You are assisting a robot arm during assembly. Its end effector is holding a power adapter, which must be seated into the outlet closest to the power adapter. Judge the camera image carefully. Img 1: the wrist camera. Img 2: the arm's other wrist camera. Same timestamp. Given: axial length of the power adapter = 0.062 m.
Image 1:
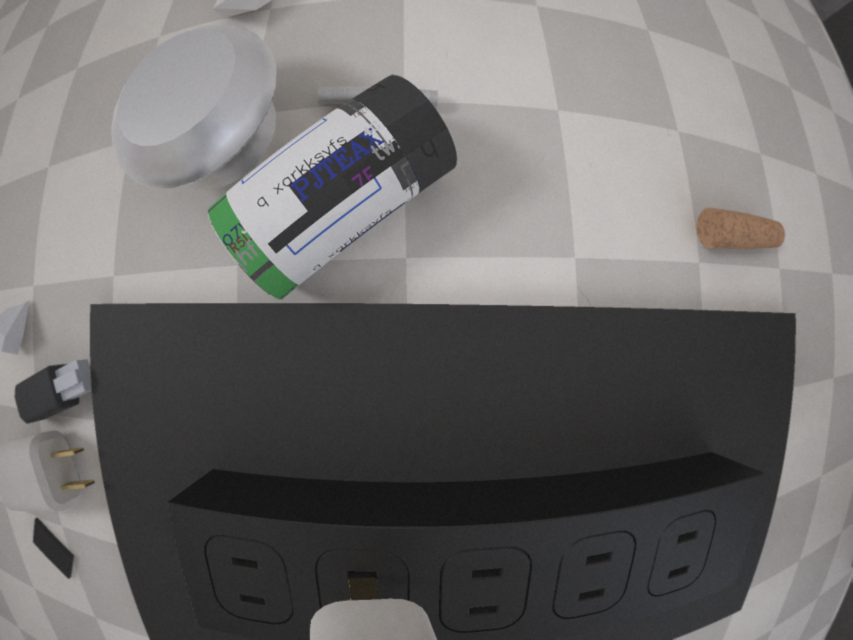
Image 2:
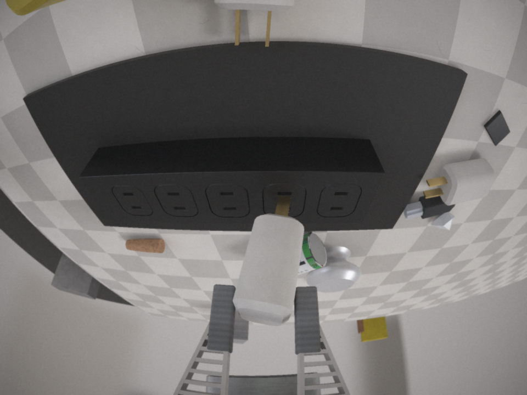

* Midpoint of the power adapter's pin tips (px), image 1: (362, 598)
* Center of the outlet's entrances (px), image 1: (363, 595)
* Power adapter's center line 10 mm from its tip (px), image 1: (366, 624)
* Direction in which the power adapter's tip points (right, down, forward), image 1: [-0.22, 0.02, 0.98]
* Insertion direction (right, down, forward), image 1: [-0.05, 0.02, 1.00]
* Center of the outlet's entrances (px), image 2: (284, 201)
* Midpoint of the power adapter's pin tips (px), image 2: (284, 204)
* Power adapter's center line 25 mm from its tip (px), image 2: (276, 243)
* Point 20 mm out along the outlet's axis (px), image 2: (285, 233)
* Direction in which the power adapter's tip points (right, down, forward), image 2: [0.20, -0.75, 0.63]
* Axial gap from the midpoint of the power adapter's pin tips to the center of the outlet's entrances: 1.6 mm
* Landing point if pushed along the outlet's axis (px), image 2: (284, 201)
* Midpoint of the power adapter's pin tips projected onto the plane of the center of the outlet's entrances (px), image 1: (363, 595)

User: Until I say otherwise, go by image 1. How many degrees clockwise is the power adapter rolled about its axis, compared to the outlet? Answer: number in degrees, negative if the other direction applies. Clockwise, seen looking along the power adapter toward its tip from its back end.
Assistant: 2

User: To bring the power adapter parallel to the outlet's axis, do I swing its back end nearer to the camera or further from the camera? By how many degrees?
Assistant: Further, 2 degrees

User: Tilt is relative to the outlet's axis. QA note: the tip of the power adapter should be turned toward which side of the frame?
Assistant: Right

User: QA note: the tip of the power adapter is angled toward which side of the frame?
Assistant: Left

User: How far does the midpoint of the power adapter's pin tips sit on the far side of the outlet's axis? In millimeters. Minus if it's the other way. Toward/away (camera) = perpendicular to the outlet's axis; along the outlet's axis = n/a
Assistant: 0.0
